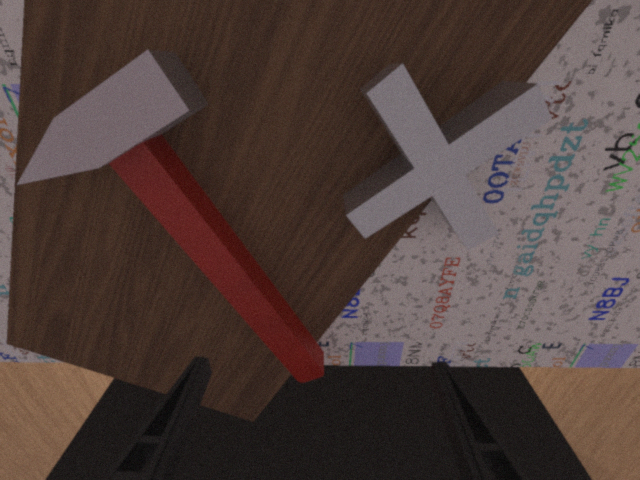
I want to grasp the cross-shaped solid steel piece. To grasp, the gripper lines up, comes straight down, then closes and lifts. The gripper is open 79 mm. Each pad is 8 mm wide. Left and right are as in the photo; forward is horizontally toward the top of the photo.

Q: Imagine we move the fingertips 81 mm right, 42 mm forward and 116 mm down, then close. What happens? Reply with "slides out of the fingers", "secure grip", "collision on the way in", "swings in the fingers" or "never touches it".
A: secure grip
